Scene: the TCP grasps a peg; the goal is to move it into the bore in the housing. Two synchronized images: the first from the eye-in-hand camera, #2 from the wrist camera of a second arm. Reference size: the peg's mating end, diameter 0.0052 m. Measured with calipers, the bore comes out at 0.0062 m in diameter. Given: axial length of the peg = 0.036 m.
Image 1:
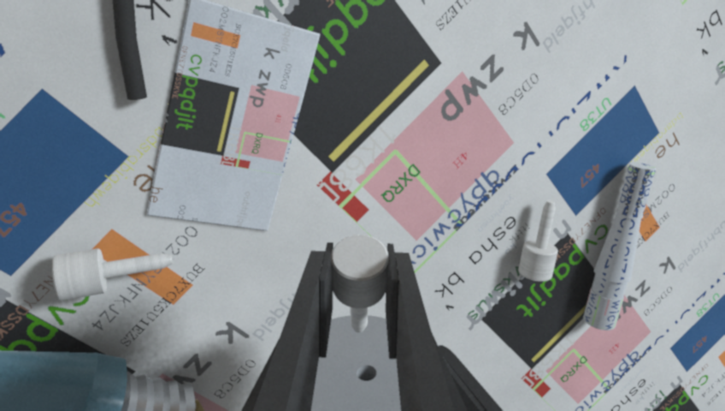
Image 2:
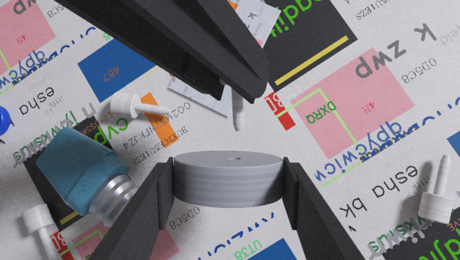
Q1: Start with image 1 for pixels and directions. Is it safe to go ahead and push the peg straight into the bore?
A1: No. Swing the peg's tail end 3 deg left and 14 deg farther from the camera, pivoting on its tip. Shift the peg 0.14 cm right and 0.73 cm closer to the camera. Then push it straight in.
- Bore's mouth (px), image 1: (366, 372)
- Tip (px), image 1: (358, 328)
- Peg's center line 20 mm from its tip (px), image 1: (359, 290)
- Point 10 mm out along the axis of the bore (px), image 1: (365, 350)
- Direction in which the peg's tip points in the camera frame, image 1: [-0.01, 0.68, 0.74]
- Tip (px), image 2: (238, 130)
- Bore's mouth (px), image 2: (233, 158)
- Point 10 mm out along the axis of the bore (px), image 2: (234, 135)
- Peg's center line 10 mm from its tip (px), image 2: (238, 109)
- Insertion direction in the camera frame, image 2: [-0.02, 1.00, 0.07]
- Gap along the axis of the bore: 1.20 cm
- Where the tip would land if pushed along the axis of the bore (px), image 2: (238, 156)
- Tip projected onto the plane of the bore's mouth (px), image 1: (360, 355)
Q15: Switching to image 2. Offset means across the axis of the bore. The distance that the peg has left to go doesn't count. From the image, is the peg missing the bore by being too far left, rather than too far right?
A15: No
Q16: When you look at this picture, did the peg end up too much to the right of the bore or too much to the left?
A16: right
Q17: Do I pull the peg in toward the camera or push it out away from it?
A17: Pull it in toward the camera, 7.2 mm.
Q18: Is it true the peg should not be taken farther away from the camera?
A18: Yes
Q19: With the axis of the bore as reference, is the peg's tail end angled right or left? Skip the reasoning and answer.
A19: Left
